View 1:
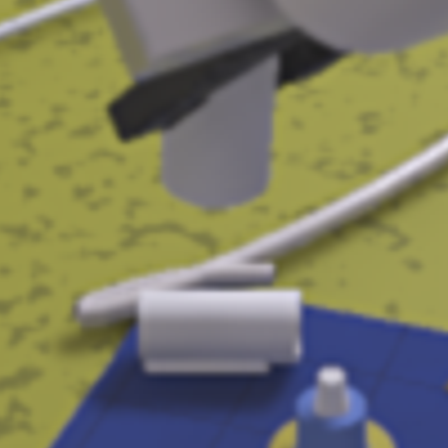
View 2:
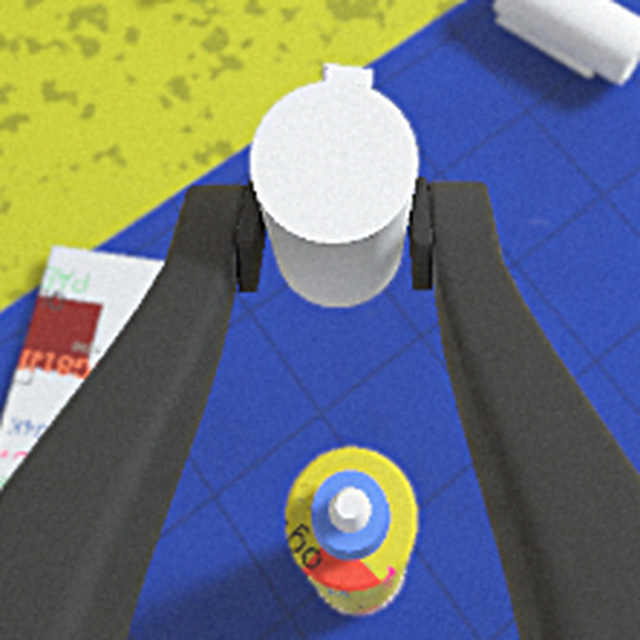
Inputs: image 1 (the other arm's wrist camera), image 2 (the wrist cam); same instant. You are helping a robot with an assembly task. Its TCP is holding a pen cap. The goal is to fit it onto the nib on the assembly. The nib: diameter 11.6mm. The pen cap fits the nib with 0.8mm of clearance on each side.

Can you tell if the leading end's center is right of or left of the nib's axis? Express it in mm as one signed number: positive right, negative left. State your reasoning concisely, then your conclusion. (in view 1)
Leading end at (215, 176), nib at (331, 375)
Gap along the axis ≈ 20.6 mm
Pushed straight on, it lands at (219, 285)
Its miss has a component of 109.2 px left
Scale that way ≈ 6.39 px/mm
Offset = 109.2 / 6.39 = 17.1 mm
=> -17.1
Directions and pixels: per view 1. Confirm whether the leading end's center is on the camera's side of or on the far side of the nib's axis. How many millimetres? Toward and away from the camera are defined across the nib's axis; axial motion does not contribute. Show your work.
Leading end at (215, 176), nib at (331, 375)
Gap along the axis ≈ 20.6 mm
Pushed straight on, it lands at (219, 285)
Its miss has a component of 92.7 px away from the camera
Scale that way ≈ 3.78 px/mm
Offset = 92.7 / 3.78 = 24.5 mm
=> Far side, 24.5 mm
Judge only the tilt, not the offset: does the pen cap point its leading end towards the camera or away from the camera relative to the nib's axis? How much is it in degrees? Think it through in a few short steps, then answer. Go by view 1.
If it were straight, the pen cap would be seen about 59° from end-on
It's seen about 54° from end-on
Its back end leans 59 - 54 = 5° towards the camera, so its leading end points away from the camera
=> Away, 5°
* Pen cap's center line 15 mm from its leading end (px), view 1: (218, 95)
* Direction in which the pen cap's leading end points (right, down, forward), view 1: [-0.02, 0.75, 0.66]
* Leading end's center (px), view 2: (338, 242)
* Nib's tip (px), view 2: (348, 505)
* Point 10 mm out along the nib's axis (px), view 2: (347, 495)
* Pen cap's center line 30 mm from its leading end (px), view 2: (335, 180)
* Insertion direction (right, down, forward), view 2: [0.00, 0.49, 0.87]
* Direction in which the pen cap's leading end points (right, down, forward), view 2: [-0.01, 0.40, 0.92]
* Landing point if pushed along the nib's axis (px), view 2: (342, 287)
